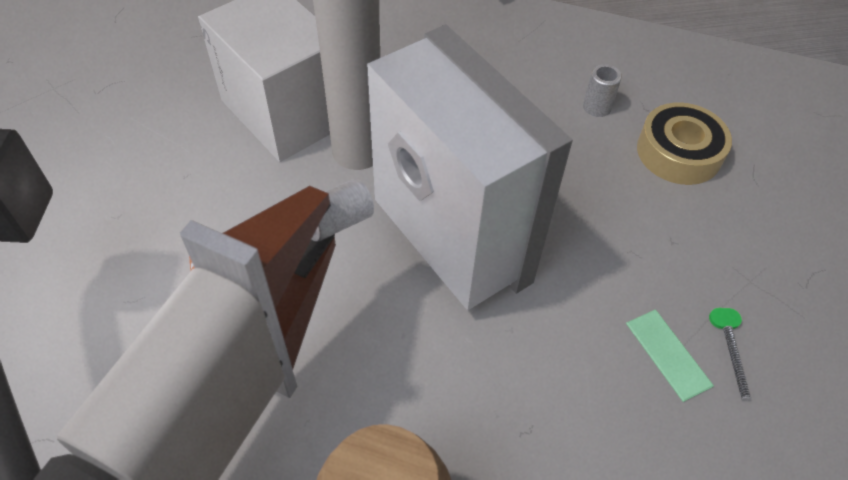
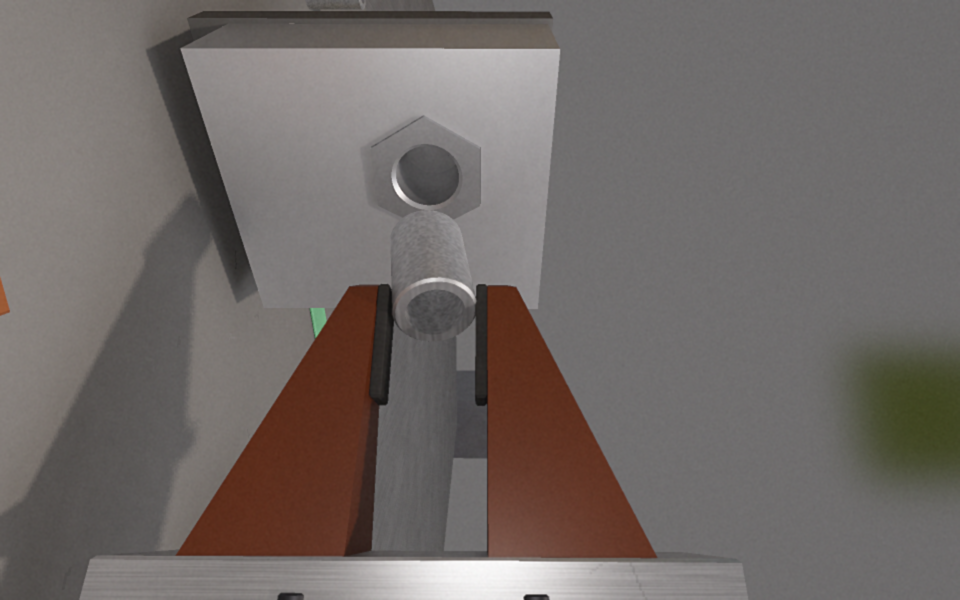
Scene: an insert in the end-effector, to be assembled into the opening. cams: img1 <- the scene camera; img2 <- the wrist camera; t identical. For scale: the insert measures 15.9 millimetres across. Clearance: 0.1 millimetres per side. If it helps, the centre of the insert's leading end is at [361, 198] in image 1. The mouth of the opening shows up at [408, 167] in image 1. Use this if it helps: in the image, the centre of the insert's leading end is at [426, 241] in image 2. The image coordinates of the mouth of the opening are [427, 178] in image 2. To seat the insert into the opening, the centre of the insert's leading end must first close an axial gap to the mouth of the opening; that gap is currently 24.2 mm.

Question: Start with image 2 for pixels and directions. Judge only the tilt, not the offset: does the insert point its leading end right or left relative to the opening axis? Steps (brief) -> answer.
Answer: Leading end at [426, 241]
20 mm back along its center line: [433, 299]
If it were straight, that would be at [417, 296]
The difference has a component of 16.8 px right
At about 5.25 px/mm, that's 16.8 / 5.25 = 3.2 mm
Its tail end leans asin(3.2 / 20) = 9° that way, so its leading end points left
Answer: left
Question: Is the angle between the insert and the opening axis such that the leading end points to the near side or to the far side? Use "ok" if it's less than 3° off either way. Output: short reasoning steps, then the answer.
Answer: If it were straight, the insert would be seen about 32° from end-on
It's seen about 34° from end-on
Its tail end leans 34 - 32 = 2° to the far side, so its leading end points to the near side
Answer: ok
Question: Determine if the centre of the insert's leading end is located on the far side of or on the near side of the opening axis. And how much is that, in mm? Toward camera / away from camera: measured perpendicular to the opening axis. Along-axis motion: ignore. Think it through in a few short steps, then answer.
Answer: Image 2: leading end at [426, 241], opening at [427, 178]
Image 1: leading end at [361, 198], opening at [408, 167]
Let g be the gap along the axis, d the offset away from image 2's camera, and s the offset to the right in image 2
s ≈ 2.4 mm
In image 2 it looks 13.4 mm out along the axis: 0.43 g + 0.9 d - 0.02 s = 13.4
In image 1 it looks 21.2 mm out along the axis: 0.93 g - 0.14 d - 0.34 s = 21.2
Solving: g = 24.2 mm, d = 3.4 mm
Answer: far side, 3.4 mm
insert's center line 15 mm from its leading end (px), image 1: [328, 213]
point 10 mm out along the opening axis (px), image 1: [387, 178]
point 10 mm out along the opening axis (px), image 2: [423, 196]
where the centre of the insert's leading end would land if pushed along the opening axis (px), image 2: [434, 192]
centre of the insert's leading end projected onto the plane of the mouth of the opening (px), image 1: [414, 171]
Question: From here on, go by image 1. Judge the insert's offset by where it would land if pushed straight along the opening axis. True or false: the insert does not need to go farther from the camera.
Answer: False
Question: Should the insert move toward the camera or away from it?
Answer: away
